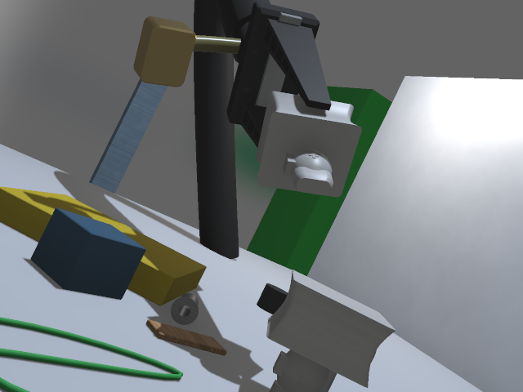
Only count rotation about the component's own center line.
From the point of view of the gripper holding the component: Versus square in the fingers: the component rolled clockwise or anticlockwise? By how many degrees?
4 degrees clockwise
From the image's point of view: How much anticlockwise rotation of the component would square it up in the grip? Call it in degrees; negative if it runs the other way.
-4
